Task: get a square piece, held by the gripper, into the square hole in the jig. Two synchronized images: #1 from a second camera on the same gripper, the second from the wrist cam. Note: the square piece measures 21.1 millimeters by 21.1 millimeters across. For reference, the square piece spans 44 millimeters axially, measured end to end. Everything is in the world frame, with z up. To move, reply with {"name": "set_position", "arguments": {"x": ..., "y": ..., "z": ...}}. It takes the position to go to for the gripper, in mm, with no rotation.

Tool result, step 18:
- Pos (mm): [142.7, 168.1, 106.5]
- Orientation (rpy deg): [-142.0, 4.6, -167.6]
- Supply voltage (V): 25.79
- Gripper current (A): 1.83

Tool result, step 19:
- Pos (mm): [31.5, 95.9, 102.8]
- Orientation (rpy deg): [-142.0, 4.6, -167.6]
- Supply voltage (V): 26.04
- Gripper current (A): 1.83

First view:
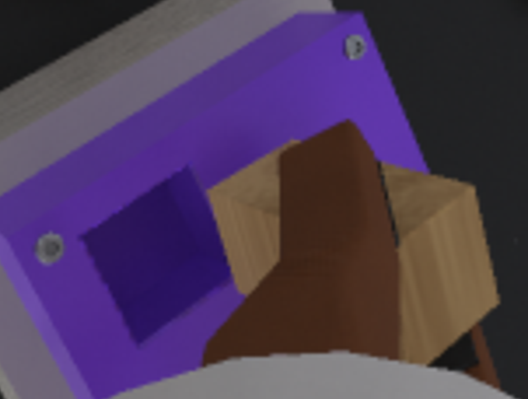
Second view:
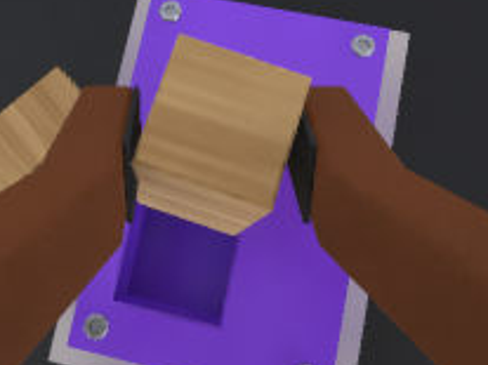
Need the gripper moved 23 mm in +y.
{"name": "set_position", "arguments": {"x": 31.5, "y": 118.9, "z": 102.8}}
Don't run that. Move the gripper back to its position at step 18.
{"name": "set_position", "arguments": {"x": 142.7, "y": 168.1, "z": 106.5}}
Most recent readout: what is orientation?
[-142.0, 4.6, -167.6]
